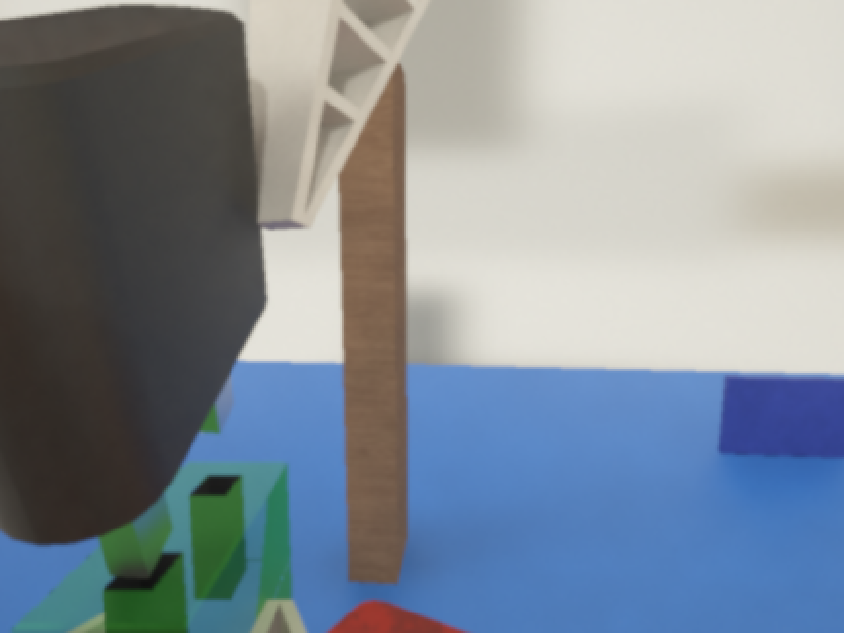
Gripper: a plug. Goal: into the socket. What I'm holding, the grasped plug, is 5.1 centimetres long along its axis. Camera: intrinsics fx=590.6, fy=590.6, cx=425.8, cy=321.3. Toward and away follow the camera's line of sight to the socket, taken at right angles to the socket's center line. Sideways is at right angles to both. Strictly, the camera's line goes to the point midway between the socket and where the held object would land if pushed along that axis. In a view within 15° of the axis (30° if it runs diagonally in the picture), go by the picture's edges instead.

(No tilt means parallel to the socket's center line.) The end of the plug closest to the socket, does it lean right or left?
It leans right.
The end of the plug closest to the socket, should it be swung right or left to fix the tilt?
It should be swung left.
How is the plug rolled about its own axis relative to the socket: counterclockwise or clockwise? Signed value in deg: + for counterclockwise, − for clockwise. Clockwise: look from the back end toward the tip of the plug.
-1
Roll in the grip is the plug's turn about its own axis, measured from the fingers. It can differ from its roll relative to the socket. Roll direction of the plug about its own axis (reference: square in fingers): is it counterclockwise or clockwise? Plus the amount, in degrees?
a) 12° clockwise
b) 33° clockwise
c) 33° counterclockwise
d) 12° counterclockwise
c
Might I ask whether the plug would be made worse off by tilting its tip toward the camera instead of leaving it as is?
No
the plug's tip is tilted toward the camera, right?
no
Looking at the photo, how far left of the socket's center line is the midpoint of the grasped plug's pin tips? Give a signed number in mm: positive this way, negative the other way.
0
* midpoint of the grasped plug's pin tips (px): (183, 478)
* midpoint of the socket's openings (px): (186, 521)
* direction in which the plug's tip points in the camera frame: [-0.07, 0.85, 0.52]
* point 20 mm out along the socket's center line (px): (176, 365)
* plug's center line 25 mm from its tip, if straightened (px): (170, 277)
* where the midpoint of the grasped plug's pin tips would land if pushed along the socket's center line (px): (185, 521)
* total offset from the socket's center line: 0 mm
